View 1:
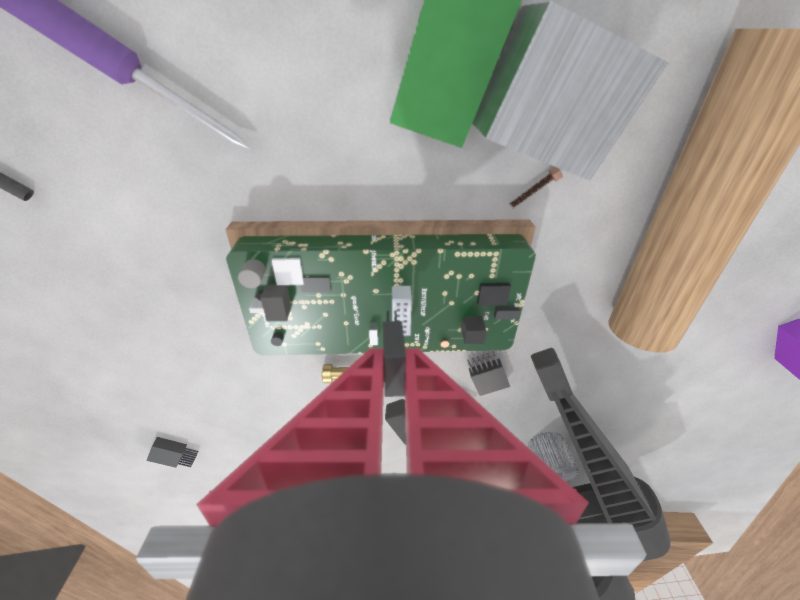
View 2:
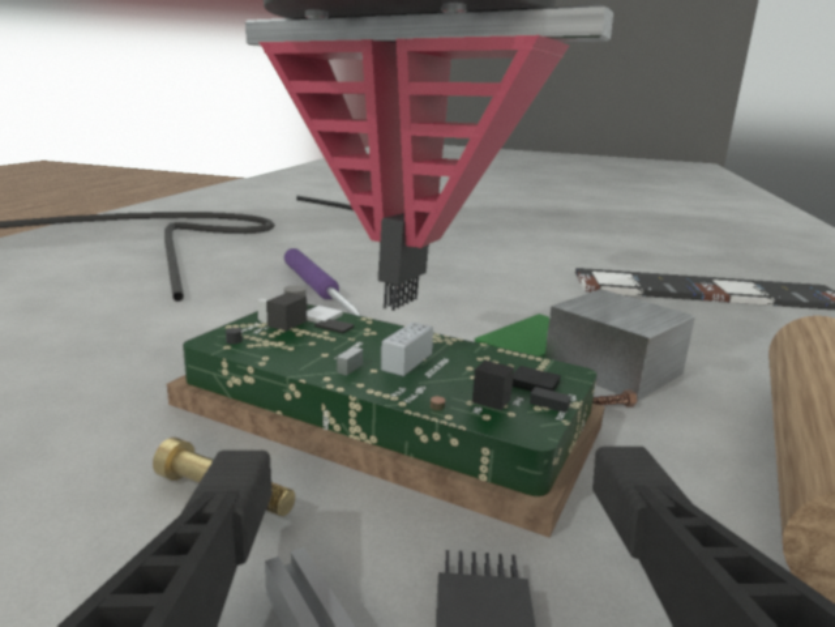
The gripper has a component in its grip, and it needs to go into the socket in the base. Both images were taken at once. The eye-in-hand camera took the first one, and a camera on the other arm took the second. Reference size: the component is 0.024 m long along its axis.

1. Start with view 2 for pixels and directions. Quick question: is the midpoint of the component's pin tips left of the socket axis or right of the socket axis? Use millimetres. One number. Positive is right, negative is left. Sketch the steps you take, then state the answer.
Tip at (400, 303), socket at (408, 332)
Gap along the axis ≈ 6.8 mm
Pushed straight in, it lands at (399, 327)
Its miss has a component of 9.1 px left
Scale that way ≈ 3.71 px/mm
Offset = 9.1 / 3.71 = 2.5 mm
=> -2.5
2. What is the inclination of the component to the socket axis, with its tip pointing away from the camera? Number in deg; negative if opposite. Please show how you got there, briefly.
Tip at (400, 303)
10 mm back along its center line: (403, 267)
If it were straight, that would be at (402, 267)
The difference has a component of 0.3 px away from the camera
At about 1.04 px/mm, that's 0.3 / 1.04 = 0.3 mm
Its back end leans asin(0.3 / 10) = 2° that way, so its tip points toward the camera
=> -2
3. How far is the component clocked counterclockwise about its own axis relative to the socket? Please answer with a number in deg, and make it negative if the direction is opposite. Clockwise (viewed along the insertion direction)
0
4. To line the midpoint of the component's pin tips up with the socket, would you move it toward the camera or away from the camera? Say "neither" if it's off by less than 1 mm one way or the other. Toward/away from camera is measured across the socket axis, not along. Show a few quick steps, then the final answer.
View 2: tip at (400, 303), socket at (408, 332)
View 1: tip at (391, 326), socket at (401, 318)
Let g be the gap along the axis, d the offset away from view 2's camera, and s the offset to the right in view 2
s ≈ -2.4 mm
In view 2 it looks 7.7 mm out along the axis: 0.93 g + 0.37 d = 7.7
In view 1 it looks 2.5 mm out along the axis: 0.63 g - 0.71 d - 0.31 s = 2.5
Solving: g = 6.8 mm, d = 3.6 mm
=> toward
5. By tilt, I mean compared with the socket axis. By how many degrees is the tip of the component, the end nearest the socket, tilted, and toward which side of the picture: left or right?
2° to the left
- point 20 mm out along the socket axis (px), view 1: (404, 358)
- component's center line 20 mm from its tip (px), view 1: (394, 368)
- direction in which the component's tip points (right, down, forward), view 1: [-0.06, -0.55, 0.83]
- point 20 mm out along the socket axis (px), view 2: (411, 260)
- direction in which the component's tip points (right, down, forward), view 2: [-0.08, 0.95, 0.31]
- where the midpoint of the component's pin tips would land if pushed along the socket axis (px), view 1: (391, 314)
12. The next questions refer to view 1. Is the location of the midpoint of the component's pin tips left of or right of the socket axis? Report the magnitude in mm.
left, 3.7 mm
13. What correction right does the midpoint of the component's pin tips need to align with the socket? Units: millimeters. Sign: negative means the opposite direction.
3.7
